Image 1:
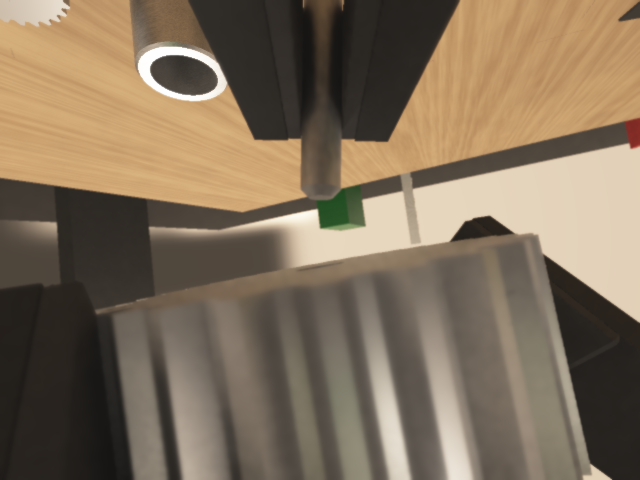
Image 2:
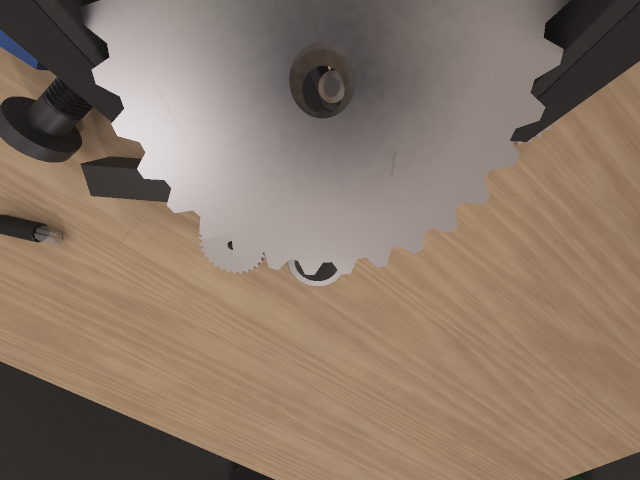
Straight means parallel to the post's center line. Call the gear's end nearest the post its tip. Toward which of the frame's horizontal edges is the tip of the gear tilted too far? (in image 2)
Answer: Toward the bottom edge
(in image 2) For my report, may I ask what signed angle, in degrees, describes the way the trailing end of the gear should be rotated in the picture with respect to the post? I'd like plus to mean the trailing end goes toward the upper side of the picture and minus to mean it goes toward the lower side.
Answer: -5°
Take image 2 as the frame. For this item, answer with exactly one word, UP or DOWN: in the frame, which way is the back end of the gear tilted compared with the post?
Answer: UP
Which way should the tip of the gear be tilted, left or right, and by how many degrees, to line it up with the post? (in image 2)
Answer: Right, 10 degrees
